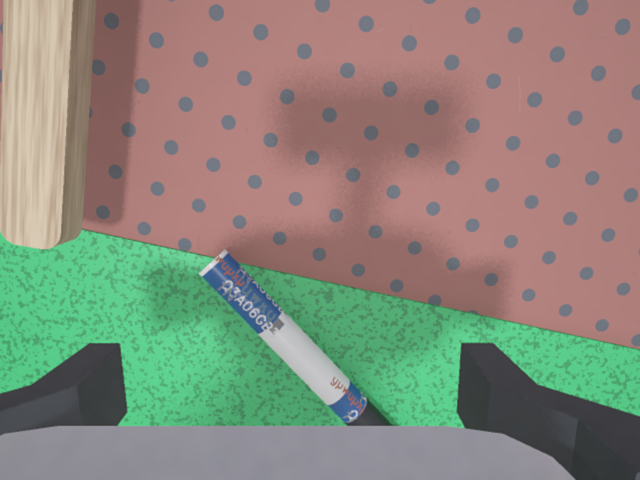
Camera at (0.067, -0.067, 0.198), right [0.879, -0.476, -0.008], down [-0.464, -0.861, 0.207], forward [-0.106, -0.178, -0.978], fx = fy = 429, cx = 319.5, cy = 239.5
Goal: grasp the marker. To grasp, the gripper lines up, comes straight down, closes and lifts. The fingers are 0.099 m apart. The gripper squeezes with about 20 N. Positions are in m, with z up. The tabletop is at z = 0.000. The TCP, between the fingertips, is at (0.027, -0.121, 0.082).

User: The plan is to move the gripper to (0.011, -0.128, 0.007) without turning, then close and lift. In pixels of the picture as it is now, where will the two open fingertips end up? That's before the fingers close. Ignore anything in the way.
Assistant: (175, 322) and (383, 322)

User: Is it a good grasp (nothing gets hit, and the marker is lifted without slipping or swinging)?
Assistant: Yes.
